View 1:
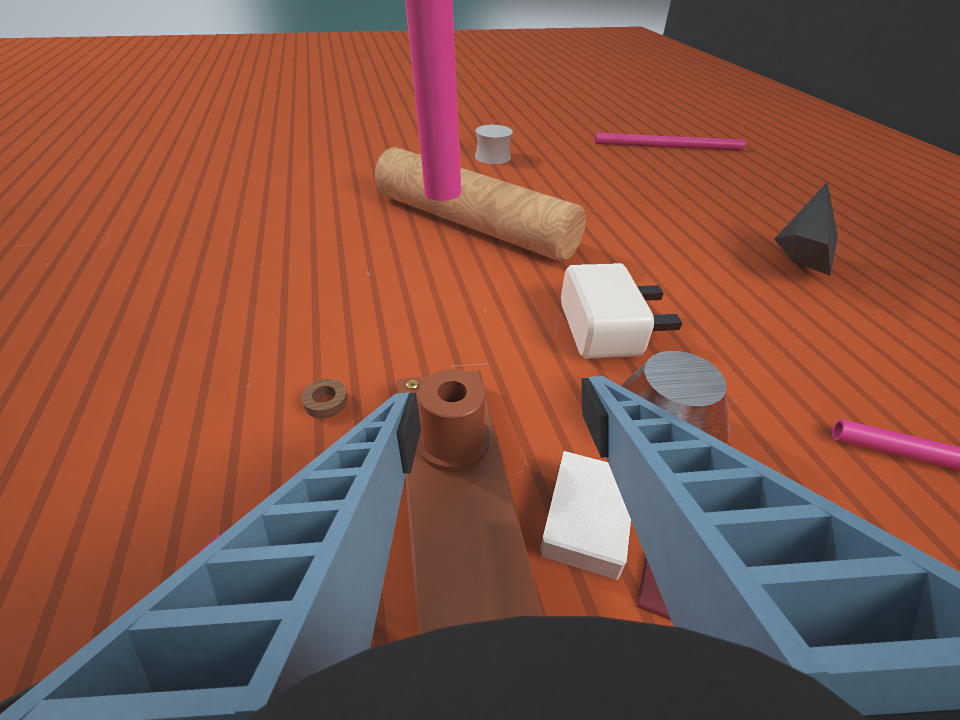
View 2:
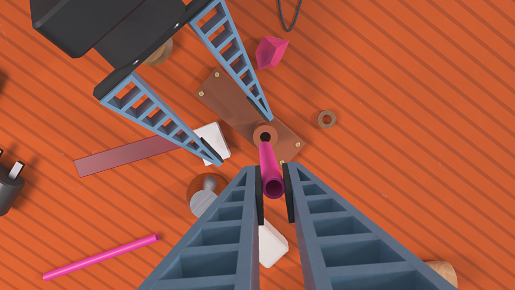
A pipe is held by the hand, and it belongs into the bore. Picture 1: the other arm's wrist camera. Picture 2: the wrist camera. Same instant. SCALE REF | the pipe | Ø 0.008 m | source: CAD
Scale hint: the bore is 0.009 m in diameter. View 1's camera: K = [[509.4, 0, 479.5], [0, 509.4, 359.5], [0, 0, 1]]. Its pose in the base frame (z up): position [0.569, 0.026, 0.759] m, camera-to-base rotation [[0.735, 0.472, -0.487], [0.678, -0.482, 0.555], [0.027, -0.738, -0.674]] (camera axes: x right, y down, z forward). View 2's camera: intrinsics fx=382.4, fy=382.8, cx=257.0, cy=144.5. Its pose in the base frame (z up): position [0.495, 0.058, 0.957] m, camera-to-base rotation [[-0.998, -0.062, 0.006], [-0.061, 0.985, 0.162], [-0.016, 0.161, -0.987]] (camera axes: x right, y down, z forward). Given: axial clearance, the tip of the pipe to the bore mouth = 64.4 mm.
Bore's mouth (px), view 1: (452,391)
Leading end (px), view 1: (443,192)
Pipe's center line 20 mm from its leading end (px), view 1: (435,92)
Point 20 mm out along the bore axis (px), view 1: (451,341)
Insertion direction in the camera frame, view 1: [-0.03, 0.74, 0.67]
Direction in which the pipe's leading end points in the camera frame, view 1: [0.02, 0.72, 0.69]
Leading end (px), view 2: (265,147)
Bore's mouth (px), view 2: (265,137)
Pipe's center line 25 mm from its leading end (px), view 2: (266,152)
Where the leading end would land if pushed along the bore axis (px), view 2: (264,134)
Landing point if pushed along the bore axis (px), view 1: (447,396)
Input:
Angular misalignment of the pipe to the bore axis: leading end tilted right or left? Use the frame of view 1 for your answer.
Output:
Right
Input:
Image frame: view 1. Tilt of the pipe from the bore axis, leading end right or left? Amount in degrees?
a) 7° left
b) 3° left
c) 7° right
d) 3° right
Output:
d
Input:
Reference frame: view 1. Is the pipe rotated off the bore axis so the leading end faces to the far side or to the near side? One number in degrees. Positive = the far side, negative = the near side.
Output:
1
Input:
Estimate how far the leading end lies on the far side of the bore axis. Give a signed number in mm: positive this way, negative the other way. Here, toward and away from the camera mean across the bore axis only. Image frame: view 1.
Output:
-2.2
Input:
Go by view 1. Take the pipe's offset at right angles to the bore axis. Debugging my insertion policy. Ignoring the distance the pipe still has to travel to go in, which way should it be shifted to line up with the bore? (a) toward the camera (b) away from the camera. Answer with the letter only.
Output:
b
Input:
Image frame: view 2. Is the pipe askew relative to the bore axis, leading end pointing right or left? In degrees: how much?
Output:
Left, 1°
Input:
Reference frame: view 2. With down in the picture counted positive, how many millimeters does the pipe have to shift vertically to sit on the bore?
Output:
2.6 mm
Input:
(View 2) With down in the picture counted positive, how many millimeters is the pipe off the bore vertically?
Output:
-2.6 mm
